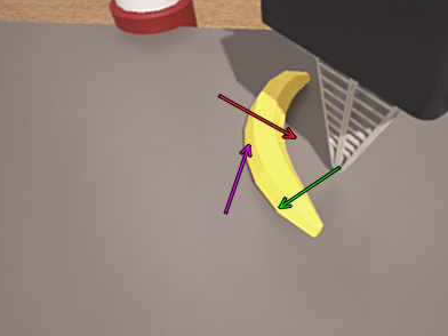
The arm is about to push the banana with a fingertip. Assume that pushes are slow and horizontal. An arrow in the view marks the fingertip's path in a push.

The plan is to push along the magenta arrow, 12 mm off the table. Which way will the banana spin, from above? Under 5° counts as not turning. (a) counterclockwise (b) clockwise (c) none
c
